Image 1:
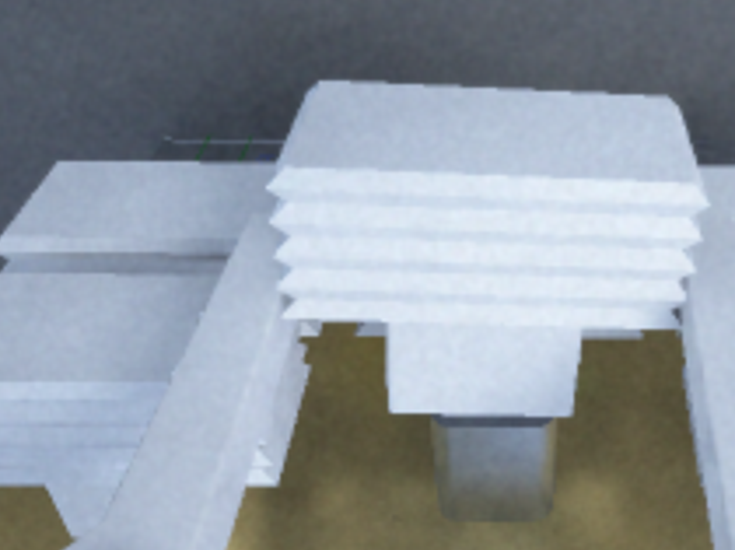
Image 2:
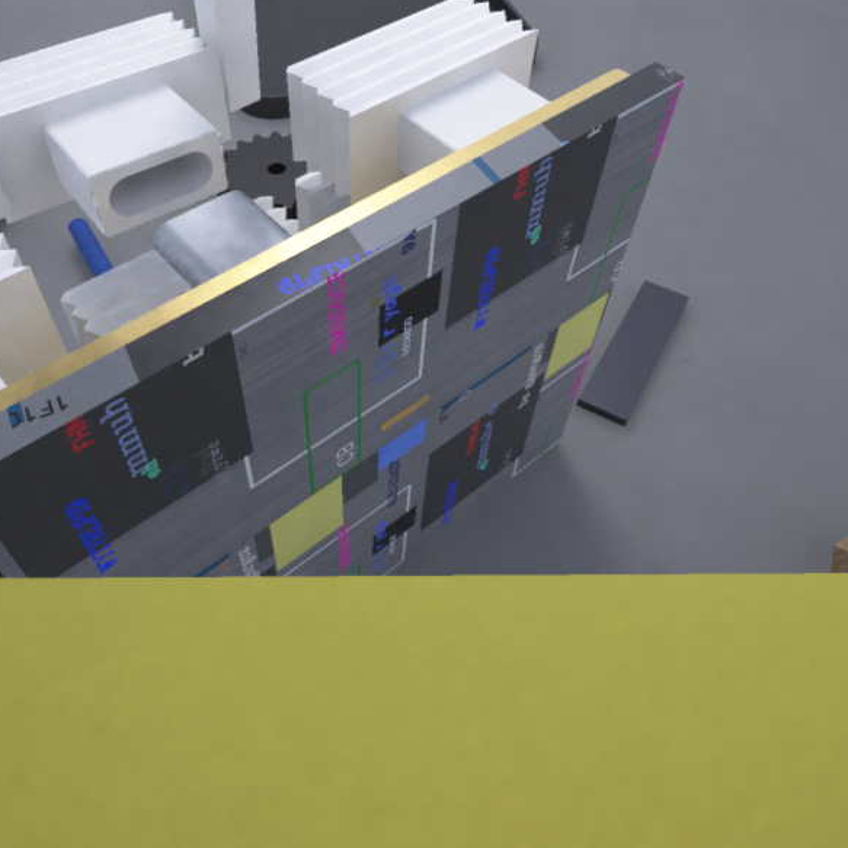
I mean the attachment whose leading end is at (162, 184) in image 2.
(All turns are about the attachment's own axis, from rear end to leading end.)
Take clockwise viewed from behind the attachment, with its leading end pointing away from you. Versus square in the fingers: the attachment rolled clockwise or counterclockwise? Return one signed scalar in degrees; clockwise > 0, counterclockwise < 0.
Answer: -2

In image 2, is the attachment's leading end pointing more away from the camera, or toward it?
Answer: Toward

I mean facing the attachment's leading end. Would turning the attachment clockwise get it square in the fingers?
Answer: No

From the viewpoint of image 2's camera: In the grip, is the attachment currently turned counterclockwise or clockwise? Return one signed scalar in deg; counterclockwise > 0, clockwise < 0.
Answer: -2
